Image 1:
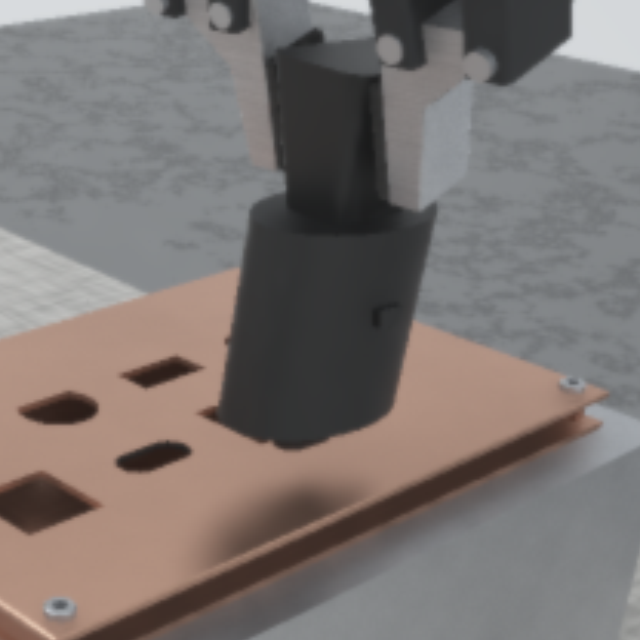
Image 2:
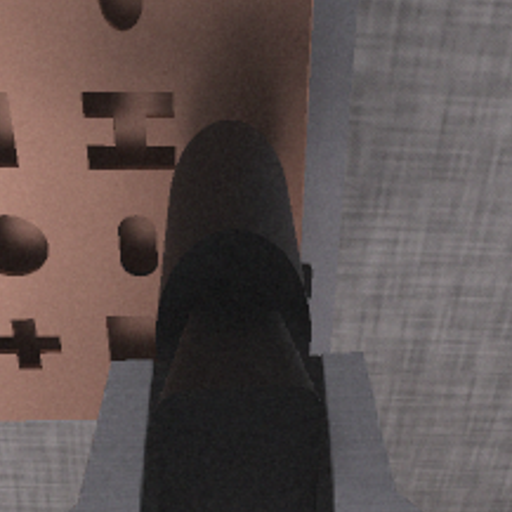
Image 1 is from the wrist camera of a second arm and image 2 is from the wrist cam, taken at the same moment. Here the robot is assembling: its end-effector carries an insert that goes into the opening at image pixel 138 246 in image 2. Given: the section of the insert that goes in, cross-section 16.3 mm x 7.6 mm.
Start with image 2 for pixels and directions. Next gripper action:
Swing the insert's tail end 2.1° left and 3.4° to the far side, pivoting on its tip. Shift the insert 17.8 mm left and 20.7 mm to the far side. Then guide it straight in.
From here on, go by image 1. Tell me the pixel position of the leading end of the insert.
(301, 439)
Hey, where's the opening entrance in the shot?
(153, 456)
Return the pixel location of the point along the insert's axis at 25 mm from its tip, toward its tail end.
(325, 314)
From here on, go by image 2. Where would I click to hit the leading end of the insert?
(228, 195)
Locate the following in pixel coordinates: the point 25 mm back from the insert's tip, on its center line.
(231, 266)
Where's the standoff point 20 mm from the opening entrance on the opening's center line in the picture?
(125, 307)
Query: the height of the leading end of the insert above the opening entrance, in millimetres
6.1
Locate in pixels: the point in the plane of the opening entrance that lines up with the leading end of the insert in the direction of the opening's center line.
(229, 179)
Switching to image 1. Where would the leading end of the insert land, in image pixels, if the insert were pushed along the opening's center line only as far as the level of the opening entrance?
(297, 468)
